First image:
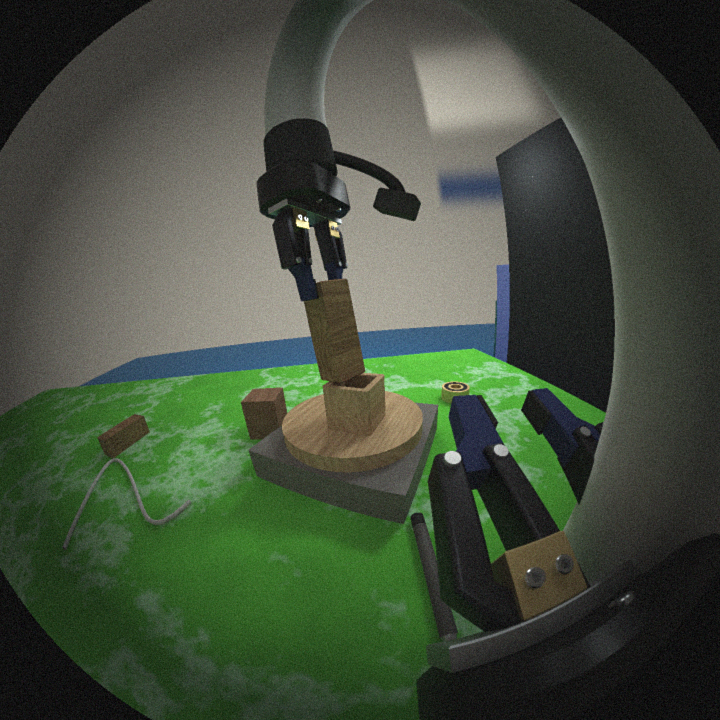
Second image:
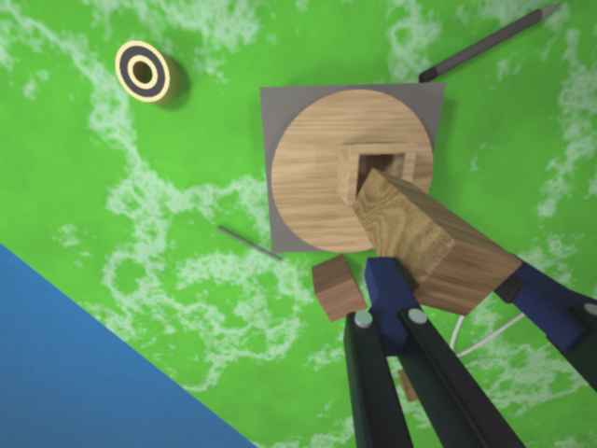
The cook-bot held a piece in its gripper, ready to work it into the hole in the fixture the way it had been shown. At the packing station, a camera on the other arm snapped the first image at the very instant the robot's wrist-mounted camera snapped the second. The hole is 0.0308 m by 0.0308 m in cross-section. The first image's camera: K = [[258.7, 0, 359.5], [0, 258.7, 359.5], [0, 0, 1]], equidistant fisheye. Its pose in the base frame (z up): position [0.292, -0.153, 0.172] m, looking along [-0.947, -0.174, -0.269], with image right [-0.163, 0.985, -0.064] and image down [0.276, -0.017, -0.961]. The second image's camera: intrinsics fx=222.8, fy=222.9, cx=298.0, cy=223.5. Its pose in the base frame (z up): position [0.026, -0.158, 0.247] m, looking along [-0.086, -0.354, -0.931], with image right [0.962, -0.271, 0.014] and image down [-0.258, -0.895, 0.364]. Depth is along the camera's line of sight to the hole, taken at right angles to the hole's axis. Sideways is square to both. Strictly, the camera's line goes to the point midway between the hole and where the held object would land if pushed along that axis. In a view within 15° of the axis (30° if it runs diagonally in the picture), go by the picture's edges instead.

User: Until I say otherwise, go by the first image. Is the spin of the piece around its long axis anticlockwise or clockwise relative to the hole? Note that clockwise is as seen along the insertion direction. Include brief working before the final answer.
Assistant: Across its tip, its midline runs from [331, 381] to [353, 371]
Matched to the hole, that would run from [336, 381] to [349, 371]
So it's rolled about 21° clockwise
Answer: Clockwise
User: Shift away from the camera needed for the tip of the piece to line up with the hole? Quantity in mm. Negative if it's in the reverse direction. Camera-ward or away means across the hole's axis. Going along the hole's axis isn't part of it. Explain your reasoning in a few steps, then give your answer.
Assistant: The first image: tip at [343, 376], hole at [354, 380]
The second image: tip at [380, 194], hole at [380, 177]
Let g be the gap along the axis, d the offset away from the first image's camera, and s the offset to the right in the first image
s ≈ -9.9 mm
In the first image it looks 4.2 mm out along the axis: 0.94 g + 0.34 d + 0.01 s = 4.2
In the second image it looks 10.2 mm across the axis (down is positive): 0.8 d - 0.6 s = 10.2
Solving: g = 2.6 mm, d = 5.3 mm
Answer: -5.3
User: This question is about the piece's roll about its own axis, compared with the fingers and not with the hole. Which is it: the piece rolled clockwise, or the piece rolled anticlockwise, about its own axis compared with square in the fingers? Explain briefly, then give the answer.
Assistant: Across its tip, its midline runs from [331, 381] to [353, 371]
Square in the fingers, that would run from [336, 381] to [349, 371]
So it's rolled about 21° clockwise
Answer: Clockwise
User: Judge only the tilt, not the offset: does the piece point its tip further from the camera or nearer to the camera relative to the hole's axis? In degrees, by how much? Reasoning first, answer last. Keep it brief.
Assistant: If it were straight, the piece would be seen about 71° from end-on
It's seen about 75° from end-on
Its back end leans 75 - 71 = 4° further from the camera, so its tip points nearer to the camera
Answer: Nearer, 4 degrees
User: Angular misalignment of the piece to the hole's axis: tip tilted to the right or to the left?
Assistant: Right
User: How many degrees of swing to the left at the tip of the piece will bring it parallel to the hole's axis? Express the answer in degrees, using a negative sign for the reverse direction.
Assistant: 7
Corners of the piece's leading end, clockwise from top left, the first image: [323, 380], [344, 371], [363, 372], [341, 382]
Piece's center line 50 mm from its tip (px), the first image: [332, 323]
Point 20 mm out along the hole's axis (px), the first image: [352, 359]
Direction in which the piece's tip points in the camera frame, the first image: [0.19, 0.96, 0.21]
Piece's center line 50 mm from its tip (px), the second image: [413, 231]
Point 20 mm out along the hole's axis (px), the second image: [392, 183]
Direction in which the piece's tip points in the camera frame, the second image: [-0.02, -0.49, 0.87]
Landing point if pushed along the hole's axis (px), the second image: [378, 193]
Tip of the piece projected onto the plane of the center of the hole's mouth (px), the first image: [343, 379]
